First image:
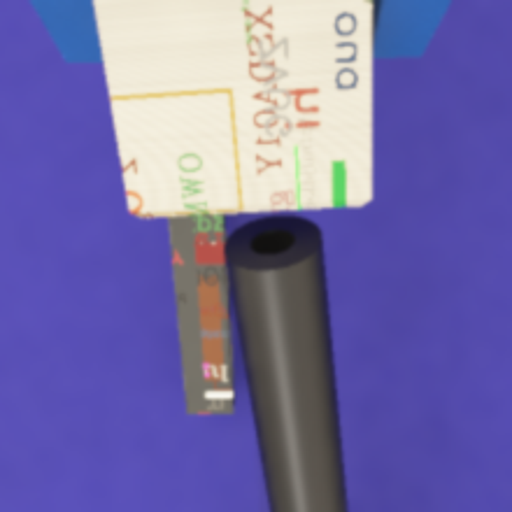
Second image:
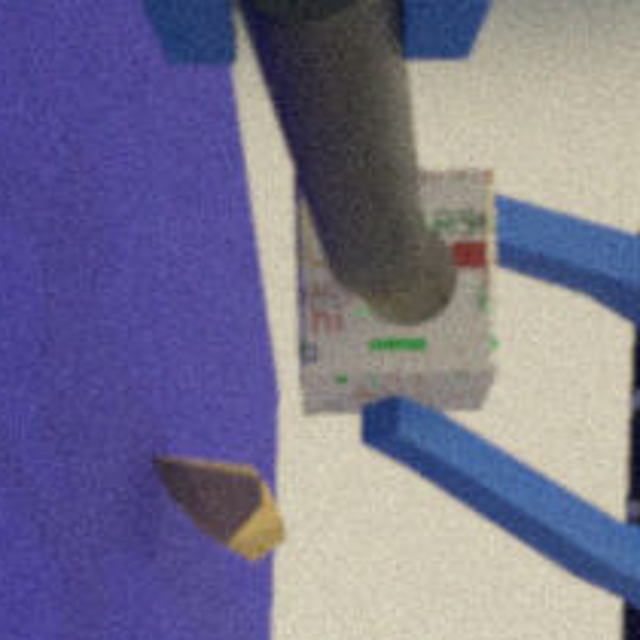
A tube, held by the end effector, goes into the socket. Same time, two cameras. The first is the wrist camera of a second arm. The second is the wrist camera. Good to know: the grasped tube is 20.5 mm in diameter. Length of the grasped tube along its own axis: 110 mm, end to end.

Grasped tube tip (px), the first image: [272, 242]
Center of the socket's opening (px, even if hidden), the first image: [262, 171]
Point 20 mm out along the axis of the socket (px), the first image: [270, 271]
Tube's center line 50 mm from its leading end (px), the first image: [298, 429]
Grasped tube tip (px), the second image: [374, 245]
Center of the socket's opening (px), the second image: [407, 274]
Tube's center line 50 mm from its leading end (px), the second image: [351, 143]
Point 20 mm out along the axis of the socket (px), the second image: [412, 237]
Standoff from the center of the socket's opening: 17 mm
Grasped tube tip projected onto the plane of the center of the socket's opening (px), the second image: [372, 276]
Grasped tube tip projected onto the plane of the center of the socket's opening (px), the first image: [266, 155]
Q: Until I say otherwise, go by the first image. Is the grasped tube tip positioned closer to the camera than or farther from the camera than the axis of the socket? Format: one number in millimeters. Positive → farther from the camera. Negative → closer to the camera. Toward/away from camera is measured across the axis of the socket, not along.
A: 7
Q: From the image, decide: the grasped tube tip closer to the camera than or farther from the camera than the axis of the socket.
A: Farther
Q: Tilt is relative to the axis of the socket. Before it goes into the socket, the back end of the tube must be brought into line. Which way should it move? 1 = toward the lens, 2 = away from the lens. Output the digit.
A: 1
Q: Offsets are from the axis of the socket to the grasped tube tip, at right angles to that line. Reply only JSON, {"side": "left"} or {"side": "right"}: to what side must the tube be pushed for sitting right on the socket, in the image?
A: {"side": "left"}
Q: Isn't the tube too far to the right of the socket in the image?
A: Yes
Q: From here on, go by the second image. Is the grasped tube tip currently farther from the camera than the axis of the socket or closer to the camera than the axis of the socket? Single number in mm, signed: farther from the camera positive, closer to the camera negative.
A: -1
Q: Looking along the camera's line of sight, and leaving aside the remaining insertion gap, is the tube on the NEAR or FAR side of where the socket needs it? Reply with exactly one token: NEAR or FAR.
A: NEAR
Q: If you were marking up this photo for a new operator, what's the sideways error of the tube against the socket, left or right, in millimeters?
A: Left, 7 mm
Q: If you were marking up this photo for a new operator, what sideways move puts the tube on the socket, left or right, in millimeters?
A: Right, 7 mm
